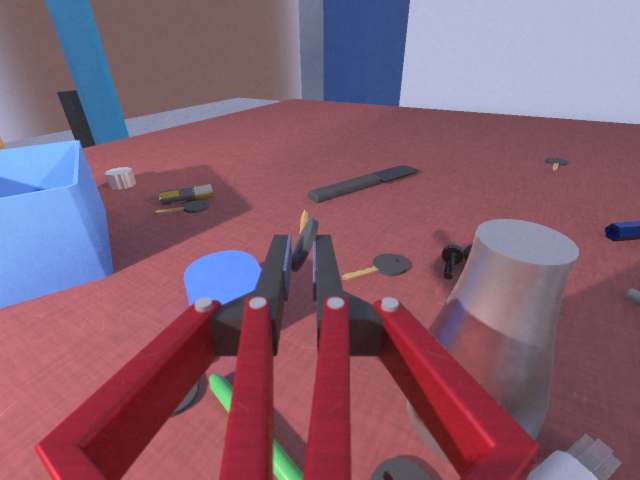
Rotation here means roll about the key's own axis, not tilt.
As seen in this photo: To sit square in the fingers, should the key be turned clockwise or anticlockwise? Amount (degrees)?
27° anticlockwise
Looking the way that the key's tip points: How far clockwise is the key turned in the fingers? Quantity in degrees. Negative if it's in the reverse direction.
27
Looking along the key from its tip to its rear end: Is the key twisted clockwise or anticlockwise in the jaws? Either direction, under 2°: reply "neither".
anticlockwise
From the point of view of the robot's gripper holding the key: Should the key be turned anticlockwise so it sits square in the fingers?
yes
